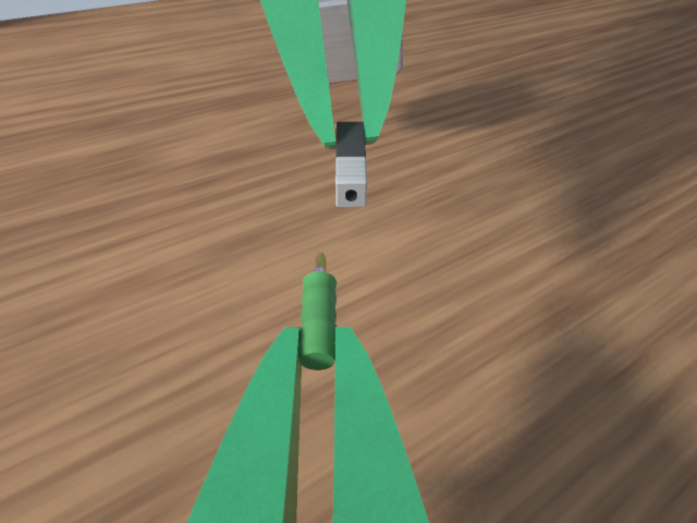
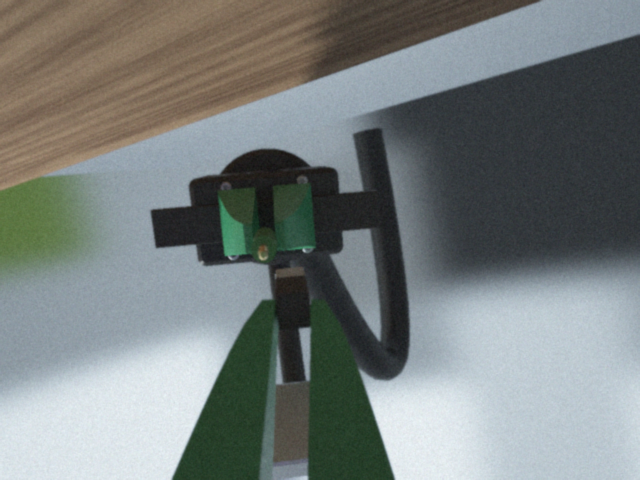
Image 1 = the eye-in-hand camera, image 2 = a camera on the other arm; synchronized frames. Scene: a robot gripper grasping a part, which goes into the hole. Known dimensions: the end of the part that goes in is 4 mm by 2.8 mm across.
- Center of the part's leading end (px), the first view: (320, 254)
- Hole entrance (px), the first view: (351, 195)
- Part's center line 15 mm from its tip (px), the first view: (319, 307)
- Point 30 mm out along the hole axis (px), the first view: (352, 295)
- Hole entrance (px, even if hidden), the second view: (291, 283)
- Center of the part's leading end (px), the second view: (263, 254)
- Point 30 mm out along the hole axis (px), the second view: (288, 260)
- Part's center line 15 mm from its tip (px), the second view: (264, 245)
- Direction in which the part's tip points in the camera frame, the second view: [0.09, 0.17, -0.98]
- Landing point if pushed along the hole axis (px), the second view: (261, 265)
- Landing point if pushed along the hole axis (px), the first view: (322, 211)
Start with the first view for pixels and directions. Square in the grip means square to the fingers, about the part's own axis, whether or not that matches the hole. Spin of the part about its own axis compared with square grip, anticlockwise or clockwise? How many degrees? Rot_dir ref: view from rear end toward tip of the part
0°
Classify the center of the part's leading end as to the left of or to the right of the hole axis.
Left
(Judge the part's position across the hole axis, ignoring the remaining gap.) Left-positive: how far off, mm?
7 mm
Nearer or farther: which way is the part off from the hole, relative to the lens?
Farther
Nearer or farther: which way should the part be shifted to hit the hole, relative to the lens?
Nearer
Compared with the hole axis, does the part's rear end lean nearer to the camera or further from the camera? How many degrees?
0°
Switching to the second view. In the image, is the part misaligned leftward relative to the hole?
Yes
